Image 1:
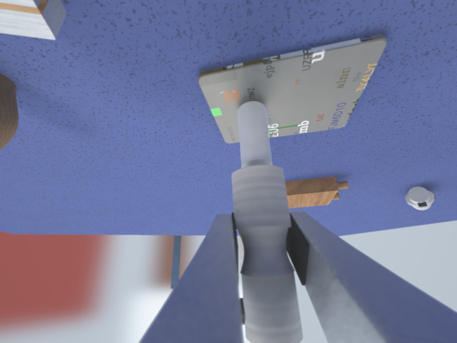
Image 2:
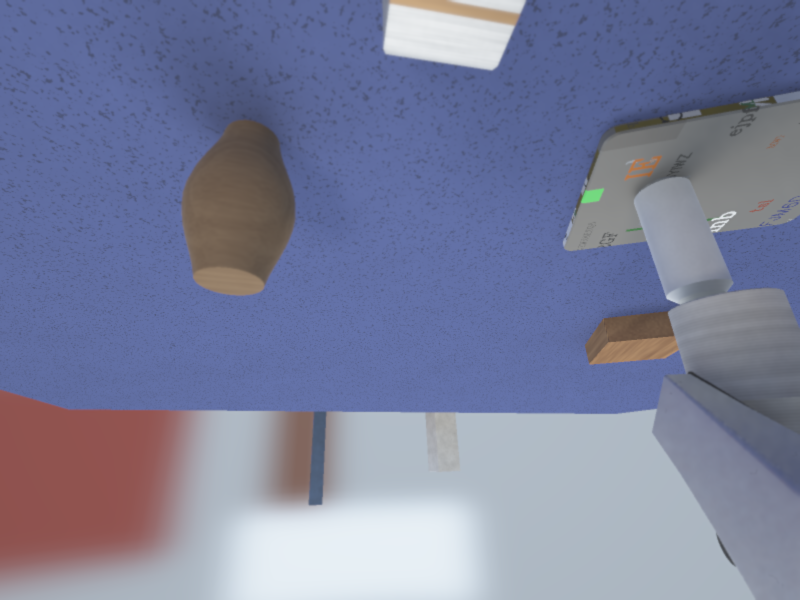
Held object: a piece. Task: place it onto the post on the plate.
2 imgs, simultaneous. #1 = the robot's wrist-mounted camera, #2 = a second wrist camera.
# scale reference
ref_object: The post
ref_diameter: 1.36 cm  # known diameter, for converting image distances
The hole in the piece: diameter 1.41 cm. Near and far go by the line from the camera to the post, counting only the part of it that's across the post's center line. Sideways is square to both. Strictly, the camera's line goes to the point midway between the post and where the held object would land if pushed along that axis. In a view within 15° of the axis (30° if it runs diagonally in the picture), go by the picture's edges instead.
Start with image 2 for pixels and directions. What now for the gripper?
Swing the piece's tail end 4 deg closer to the camera, pivoting on its leading end. Shift the piece 3.2 mm left and 5.1 mm farther from the camera. Then guide it straight on.
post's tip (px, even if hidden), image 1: (257, 170)
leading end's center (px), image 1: (257, 173)
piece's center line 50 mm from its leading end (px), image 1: (271, 317)
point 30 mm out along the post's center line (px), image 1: (263, 242)
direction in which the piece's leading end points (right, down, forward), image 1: [-0.05, -0.94, 0.33]
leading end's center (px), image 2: (721, 302)
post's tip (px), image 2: (701, 297)
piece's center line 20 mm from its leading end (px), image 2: (752, 391)
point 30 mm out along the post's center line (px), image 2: (749, 424)
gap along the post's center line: 3.8 mm
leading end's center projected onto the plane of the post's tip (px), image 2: (715, 288)
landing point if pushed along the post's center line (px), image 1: (256, 164)

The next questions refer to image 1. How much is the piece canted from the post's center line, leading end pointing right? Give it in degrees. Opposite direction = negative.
0

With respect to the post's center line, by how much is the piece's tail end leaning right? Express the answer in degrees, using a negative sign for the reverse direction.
0
